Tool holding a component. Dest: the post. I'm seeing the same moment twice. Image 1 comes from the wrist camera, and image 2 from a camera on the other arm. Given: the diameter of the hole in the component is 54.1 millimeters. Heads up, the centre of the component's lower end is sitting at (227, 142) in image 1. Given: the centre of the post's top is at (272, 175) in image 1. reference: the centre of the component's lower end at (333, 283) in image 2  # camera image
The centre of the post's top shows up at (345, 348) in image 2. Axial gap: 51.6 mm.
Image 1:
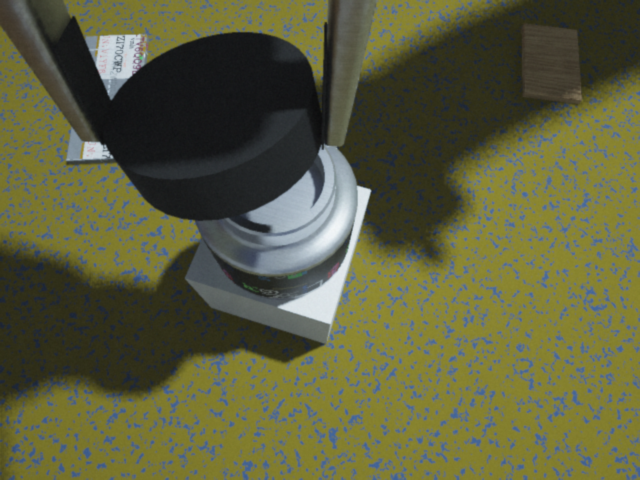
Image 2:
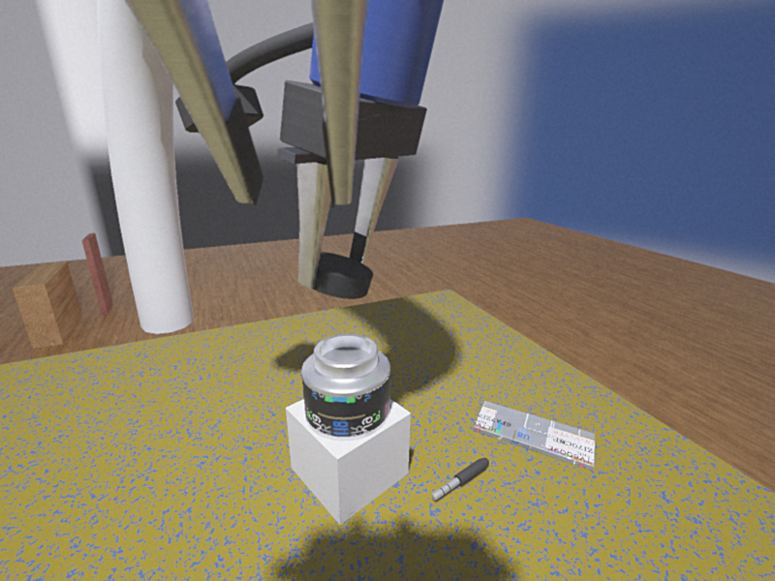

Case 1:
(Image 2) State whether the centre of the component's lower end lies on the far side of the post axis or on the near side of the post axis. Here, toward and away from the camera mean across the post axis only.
far side
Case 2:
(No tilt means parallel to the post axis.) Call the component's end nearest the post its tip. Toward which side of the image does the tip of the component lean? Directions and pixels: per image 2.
Left
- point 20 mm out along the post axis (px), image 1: (268, 150)
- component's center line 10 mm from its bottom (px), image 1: (215, 116)
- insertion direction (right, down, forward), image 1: [-0.02, 0.37, 0.93]
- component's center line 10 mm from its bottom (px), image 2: (337, 272)
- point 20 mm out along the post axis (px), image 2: (345, 326)
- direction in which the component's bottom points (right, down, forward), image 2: [-0.29, 0.91, 0.30]
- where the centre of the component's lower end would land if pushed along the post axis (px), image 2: (336, 338)
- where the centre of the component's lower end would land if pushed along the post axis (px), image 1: (249, 213)
